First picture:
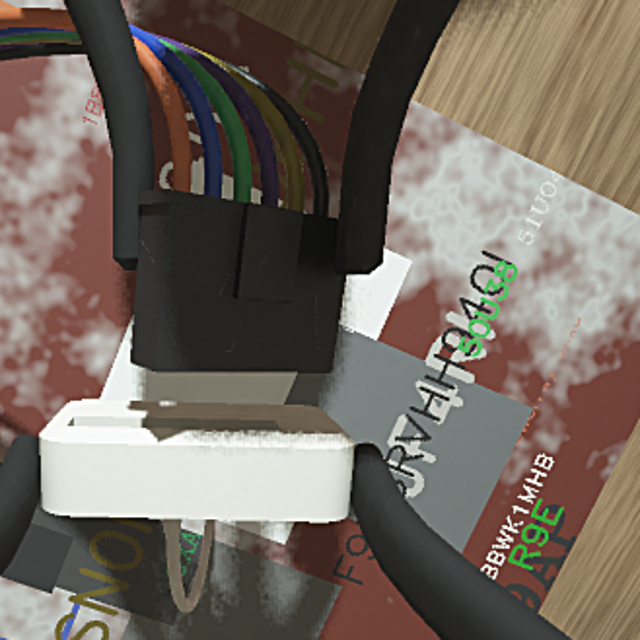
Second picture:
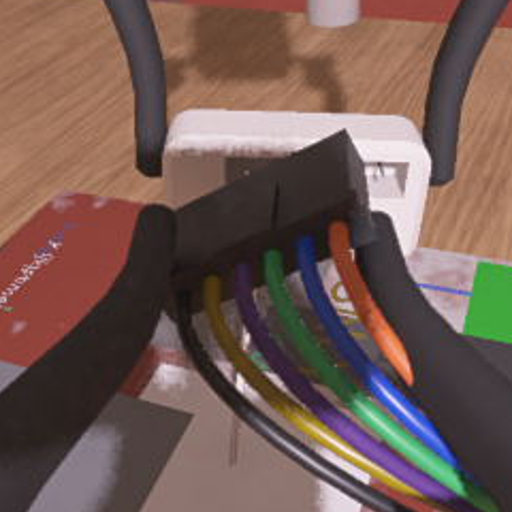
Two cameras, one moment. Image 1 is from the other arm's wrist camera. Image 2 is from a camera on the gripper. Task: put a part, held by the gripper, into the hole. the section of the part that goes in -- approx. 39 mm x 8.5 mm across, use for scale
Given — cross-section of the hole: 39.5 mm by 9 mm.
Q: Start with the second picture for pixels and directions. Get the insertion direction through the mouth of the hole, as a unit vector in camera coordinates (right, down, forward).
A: [0.02, -0.51, 0.86]
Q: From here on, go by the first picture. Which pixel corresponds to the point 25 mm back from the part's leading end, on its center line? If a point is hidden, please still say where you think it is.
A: (253, 223)
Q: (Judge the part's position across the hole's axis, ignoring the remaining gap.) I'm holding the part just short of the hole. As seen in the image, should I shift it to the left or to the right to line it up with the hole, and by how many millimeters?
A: To the left, 11 mm
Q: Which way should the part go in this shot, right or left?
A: It should go left.
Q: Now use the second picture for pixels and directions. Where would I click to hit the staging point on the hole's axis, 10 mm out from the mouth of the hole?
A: (319, 200)
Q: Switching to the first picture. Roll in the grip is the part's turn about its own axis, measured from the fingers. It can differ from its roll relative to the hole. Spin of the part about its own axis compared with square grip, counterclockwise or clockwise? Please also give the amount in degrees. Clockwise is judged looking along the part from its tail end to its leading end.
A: Counterclockwise, 32°
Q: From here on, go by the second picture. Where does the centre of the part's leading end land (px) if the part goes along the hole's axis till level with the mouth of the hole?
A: (266, 161)
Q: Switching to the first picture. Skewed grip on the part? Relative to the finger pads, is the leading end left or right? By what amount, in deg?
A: Left, 4°
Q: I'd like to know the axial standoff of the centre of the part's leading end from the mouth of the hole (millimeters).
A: 11 mm
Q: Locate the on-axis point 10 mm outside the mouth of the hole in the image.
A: (175, 370)
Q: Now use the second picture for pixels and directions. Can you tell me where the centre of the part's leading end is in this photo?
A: (267, 186)
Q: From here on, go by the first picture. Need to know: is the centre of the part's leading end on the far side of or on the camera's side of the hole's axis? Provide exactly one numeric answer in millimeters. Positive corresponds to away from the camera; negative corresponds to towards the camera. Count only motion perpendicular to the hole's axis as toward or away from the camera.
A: -3
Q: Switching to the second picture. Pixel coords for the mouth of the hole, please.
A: (315, 178)
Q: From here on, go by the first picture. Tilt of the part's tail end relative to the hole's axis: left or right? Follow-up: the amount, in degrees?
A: Right, 4°
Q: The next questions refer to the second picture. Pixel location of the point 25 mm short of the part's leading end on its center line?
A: (258, 255)
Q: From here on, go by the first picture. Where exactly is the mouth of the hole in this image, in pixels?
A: (174, 423)
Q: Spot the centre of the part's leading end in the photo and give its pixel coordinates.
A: (236, 368)
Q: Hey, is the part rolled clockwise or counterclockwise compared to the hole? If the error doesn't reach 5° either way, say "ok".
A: Counterclockwise
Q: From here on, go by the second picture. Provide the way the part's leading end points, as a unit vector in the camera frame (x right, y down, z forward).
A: [0.10, -0.51, 0.86]
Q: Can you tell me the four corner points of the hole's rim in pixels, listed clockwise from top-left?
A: (225, 156), (409, 162), (403, 198), (224, 193)
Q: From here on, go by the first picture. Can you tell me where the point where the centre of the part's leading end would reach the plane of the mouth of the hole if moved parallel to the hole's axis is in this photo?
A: (233, 428)
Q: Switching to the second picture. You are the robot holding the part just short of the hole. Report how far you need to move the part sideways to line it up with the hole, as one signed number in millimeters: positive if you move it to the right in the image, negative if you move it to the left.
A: +10 mm
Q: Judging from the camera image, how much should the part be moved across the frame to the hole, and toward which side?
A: 10 mm toward the right
